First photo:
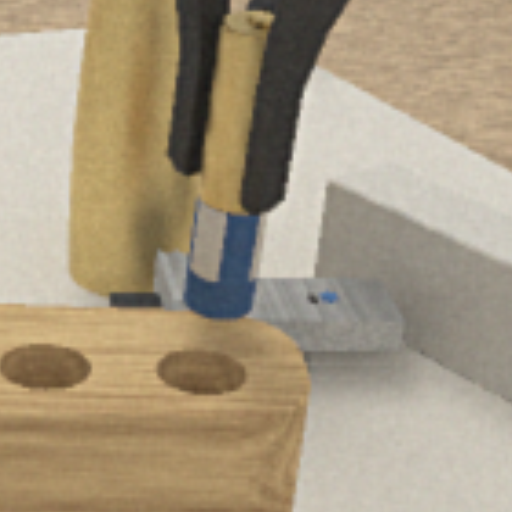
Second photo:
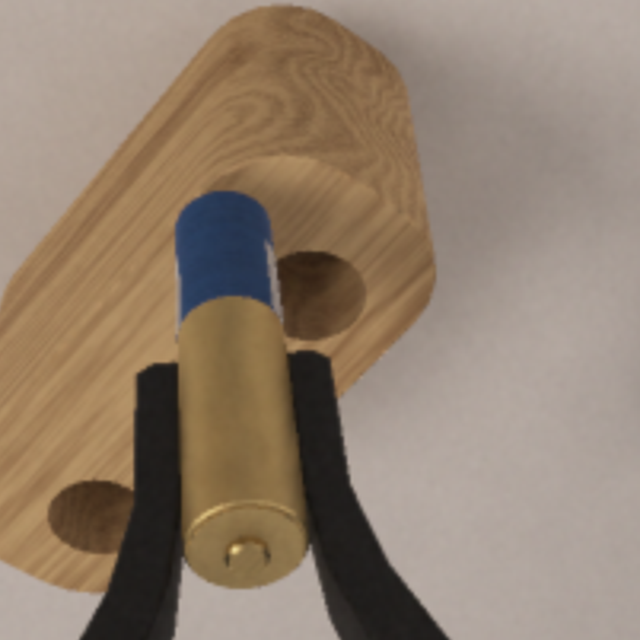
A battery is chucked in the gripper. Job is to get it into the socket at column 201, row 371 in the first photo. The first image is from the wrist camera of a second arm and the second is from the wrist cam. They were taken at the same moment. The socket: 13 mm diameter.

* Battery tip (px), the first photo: (217, 303)
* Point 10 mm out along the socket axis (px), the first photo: (208, 308)
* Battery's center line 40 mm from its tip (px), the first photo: (256, 52)
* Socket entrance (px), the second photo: (310, 296)
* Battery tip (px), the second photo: (222, 227)
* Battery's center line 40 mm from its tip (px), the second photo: (243, 511)
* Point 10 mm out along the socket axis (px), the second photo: (312, 353)
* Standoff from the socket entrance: 3.2 mm
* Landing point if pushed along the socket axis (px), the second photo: (223, 210)
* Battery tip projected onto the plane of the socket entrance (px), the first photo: (215, 322)
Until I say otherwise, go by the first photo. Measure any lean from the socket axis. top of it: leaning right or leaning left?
right
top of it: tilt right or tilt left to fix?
left
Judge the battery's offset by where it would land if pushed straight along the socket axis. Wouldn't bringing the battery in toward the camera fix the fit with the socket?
Yes
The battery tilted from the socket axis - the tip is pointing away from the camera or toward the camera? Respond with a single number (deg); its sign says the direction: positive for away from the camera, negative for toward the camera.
+5
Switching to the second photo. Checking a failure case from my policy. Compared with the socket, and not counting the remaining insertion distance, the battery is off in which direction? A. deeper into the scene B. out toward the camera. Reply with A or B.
B
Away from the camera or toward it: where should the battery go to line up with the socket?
Away from it
